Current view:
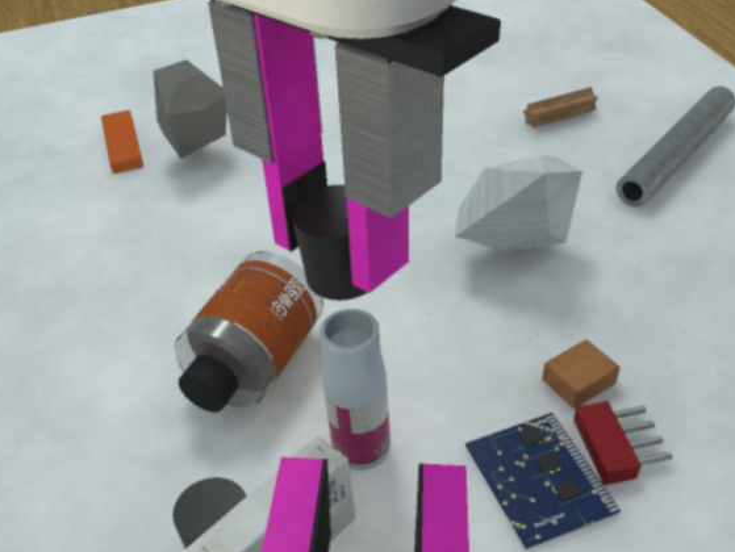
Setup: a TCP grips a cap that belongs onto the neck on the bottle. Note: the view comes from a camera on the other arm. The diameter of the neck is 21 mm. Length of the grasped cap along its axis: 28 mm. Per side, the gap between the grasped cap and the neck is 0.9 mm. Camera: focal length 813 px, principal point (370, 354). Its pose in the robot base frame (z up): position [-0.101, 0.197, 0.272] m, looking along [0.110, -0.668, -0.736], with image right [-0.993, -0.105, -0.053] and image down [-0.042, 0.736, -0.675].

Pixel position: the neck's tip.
(349, 328)
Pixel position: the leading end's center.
(344, 273)
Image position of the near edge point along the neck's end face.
(351, 349)
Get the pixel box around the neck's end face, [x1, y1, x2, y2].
[320, 308, 377, 349]
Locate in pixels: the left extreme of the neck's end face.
(320, 331)
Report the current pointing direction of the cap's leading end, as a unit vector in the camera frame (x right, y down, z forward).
[0.10, 0.65, 0.75]
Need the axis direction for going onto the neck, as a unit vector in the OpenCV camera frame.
[0.05, 0.68, 0.74]
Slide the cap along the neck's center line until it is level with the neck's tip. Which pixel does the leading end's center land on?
(348, 308)
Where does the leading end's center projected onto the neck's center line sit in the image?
(345, 293)
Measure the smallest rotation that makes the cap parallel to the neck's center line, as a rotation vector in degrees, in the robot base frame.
[2, -2, 0]
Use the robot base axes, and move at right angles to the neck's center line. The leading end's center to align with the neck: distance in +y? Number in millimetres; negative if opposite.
10
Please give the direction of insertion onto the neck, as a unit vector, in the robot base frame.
[0.00, 0.00, -1.00]
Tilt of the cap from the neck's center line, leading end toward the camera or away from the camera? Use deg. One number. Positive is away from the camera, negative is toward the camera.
1
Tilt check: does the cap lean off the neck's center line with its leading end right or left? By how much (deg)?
right, 3 degrees
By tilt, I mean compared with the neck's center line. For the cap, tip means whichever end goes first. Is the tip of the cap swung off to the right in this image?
Yes.
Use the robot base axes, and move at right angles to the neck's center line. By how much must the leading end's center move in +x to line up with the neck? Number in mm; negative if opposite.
-2
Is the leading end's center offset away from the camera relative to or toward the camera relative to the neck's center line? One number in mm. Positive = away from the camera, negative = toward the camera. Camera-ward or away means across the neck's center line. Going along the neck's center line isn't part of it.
10
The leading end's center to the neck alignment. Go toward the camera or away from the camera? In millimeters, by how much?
toward, 10 mm
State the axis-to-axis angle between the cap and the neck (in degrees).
3 degrees
